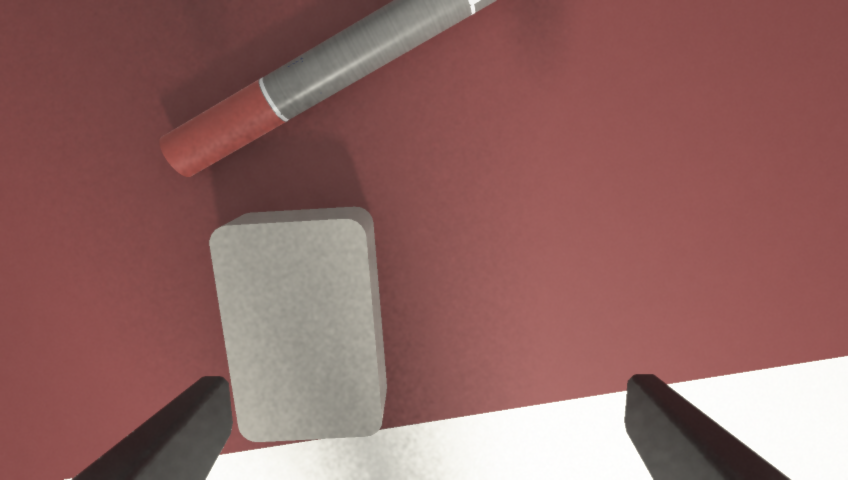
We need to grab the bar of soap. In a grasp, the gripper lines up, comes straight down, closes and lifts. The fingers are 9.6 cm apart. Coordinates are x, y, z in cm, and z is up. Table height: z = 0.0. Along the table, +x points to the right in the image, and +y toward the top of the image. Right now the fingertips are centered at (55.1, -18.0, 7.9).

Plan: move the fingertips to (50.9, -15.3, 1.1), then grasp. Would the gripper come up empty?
No
